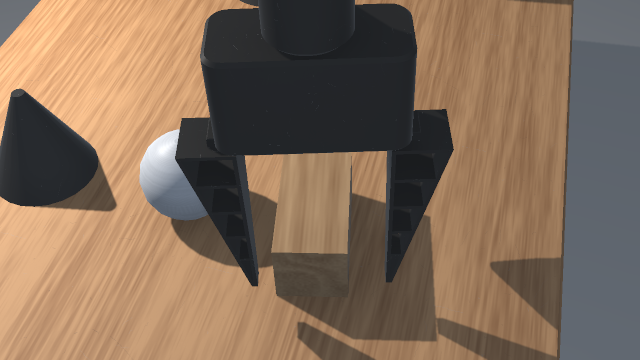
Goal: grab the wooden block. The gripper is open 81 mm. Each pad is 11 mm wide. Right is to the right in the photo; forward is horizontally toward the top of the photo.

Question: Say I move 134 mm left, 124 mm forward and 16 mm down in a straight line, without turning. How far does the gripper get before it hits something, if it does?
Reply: About 31 mm
